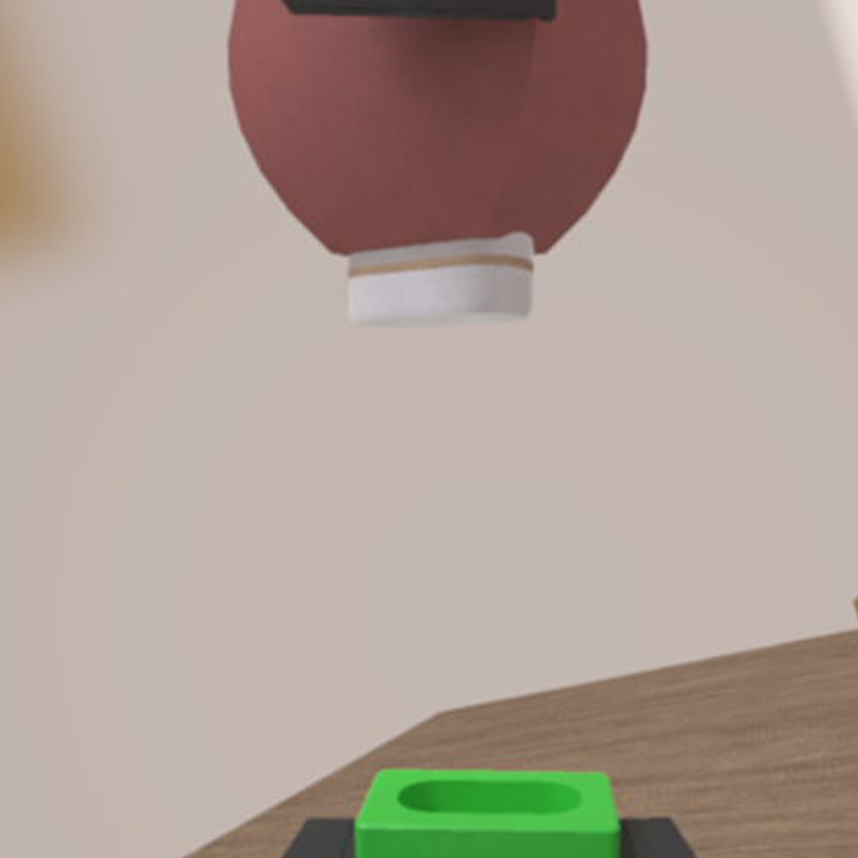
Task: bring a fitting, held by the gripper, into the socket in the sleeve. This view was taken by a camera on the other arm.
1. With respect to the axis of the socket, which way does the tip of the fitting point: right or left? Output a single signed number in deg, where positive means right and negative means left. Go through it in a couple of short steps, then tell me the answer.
Tip at (438, 320)
20 mm back along its center line: (437, 125)
If it were straight, that would be at (437, 125)
The difference has a component of 0.0 px left
At about 9.44 px/mm, that's 0.0 / 9.44 = 0.0 mm
Its tail end leans asin(0.0 / 20) = 0° that way
Answer: 0
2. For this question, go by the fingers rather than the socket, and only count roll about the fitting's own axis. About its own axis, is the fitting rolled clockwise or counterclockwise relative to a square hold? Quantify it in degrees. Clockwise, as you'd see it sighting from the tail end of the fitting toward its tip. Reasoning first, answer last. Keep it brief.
Across its tip, its midline runs from (366, 325) to (519, 315)
Square in the fingers, that would run from (345, 320) to (532, 321)
So it's rolled about 31° clockwise
Answer: clockwise, 31°
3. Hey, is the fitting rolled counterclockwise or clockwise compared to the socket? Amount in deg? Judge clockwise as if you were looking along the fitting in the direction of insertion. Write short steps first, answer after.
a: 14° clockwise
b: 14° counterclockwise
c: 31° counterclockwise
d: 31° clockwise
Across its tip, its midline runs from (366, 325) to (519, 315)
Matched to the socket, that would run from (345, 320) to (532, 321)
So it's rolled about 31° clockwise
Answer: d
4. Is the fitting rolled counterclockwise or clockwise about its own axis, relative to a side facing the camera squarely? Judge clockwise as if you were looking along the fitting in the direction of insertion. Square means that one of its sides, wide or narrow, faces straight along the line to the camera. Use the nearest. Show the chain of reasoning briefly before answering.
Across its tip, its midline runs from (366, 325) to (519, 315)
Square to the camera, that would run from (343, 319) to (532, 322)
So it's rolled about 36° clockwise
Answer: clockwise
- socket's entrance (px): (489, 796)
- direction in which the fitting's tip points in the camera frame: [0.00, 0.98, 0.19]
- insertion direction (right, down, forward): [0.00, 0.98, 0.19]
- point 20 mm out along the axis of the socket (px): (490, 637)
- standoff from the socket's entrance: 56.0 mm
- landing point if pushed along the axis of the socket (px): (442, 802)
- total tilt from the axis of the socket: 0°
